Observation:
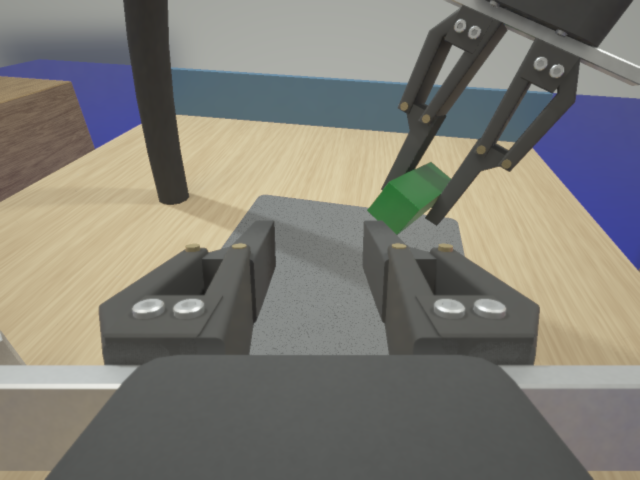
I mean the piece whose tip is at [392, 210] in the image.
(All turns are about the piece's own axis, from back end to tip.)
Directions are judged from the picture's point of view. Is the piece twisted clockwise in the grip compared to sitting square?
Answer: Yes
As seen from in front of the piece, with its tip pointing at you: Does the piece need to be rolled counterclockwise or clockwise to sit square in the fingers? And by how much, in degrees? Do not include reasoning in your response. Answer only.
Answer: Counterclockwise, 9 degrees
